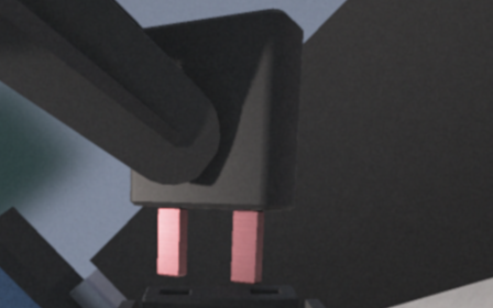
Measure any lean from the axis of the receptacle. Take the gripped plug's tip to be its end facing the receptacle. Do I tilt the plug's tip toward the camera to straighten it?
No.
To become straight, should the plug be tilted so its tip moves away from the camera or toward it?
It should be tilted so its tip moves away from the camera.
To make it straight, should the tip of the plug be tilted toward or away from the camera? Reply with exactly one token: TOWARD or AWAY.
AWAY
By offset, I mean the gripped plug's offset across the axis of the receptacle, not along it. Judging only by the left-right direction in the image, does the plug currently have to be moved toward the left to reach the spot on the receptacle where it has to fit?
No
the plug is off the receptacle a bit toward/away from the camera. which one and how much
away, 7.6 mm
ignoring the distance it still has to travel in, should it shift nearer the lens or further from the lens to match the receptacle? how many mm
nearer the lens, 7.6 mm
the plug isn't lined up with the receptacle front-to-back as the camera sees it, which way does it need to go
forward, toward the camera
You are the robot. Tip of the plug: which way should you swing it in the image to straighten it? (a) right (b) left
a
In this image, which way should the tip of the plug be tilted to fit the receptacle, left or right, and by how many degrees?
Right, 2 degrees
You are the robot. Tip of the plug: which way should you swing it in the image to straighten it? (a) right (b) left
a
